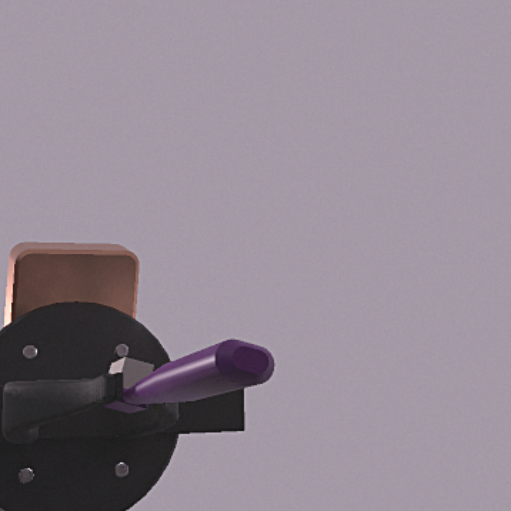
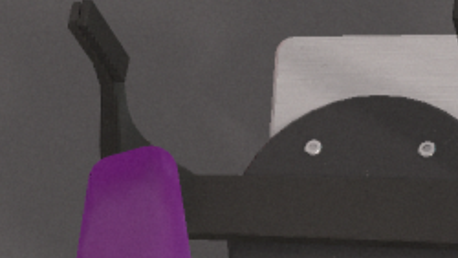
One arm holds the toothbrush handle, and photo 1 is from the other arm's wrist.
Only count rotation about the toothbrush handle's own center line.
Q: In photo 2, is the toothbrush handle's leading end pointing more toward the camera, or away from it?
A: away

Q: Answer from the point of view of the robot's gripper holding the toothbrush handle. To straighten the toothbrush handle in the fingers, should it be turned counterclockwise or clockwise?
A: clockwise

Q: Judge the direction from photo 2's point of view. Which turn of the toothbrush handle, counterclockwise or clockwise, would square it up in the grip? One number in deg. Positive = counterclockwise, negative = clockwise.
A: -16

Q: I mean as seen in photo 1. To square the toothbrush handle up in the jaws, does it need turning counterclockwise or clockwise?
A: counterclockwise
